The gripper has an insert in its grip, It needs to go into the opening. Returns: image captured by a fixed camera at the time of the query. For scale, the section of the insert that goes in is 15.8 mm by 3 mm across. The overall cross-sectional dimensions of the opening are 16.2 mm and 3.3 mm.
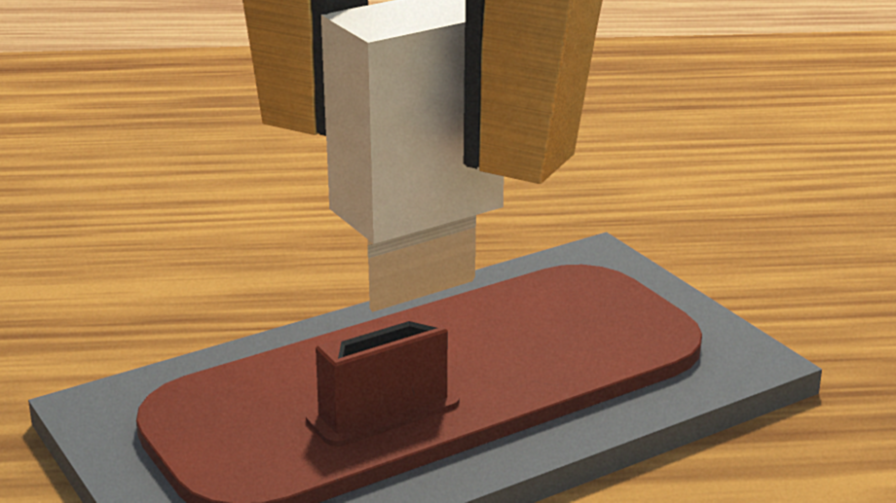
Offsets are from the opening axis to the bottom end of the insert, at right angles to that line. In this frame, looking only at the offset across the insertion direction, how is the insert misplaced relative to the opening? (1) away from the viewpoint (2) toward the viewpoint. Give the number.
2

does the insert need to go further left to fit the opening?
yes

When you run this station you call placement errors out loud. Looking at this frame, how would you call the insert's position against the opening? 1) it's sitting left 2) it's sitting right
2
